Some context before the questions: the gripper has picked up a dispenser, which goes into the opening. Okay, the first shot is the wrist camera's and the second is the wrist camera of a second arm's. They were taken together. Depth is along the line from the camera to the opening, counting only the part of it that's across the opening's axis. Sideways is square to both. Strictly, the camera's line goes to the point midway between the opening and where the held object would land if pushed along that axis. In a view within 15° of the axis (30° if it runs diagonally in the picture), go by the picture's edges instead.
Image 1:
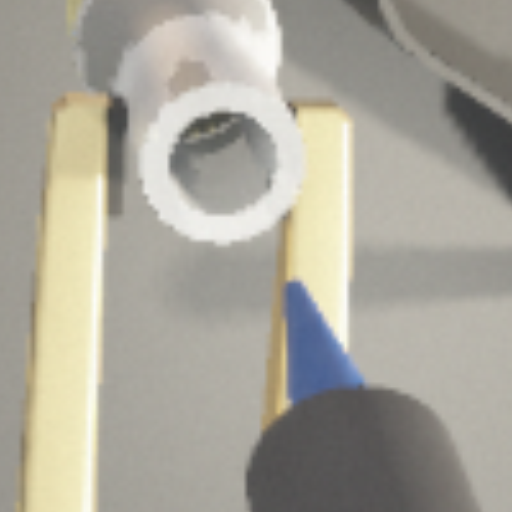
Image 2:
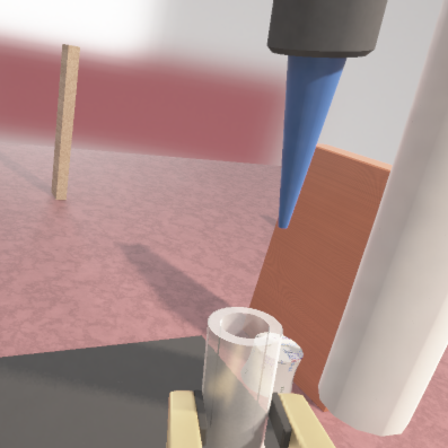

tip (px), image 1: (294, 287)
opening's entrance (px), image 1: (223, 163)
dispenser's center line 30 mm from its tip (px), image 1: (343, 449)
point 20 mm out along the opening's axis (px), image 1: (245, 220)
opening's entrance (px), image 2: (244, 324)
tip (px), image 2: (282, 226)
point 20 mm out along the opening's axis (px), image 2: (254, 250)
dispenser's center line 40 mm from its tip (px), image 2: (326, 8)
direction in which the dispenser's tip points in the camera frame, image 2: [-0.01, 0.85, 0.53]
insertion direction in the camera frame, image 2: [-0.01, 0.91, 0.42]
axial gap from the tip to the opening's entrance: 27.5 mm
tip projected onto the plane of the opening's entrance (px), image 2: (265, 334)
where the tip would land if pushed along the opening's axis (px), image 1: (258, 202)
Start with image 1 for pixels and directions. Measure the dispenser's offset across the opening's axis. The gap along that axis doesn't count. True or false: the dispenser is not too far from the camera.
False
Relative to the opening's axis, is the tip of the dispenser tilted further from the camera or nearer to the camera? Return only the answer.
nearer
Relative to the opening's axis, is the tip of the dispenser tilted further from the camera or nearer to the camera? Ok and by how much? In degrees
nearer, 6°
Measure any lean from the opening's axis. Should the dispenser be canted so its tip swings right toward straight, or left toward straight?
Left
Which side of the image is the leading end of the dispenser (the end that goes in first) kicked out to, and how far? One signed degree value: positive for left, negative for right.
-3°
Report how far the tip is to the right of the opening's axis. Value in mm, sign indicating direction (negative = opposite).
+2.0
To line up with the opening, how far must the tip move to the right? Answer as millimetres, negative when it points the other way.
-2.0
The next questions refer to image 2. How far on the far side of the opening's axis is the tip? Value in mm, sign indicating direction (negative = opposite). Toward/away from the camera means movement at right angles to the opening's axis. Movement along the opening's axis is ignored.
-3.0
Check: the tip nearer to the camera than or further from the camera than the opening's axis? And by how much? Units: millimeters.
nearer, 3.0 mm
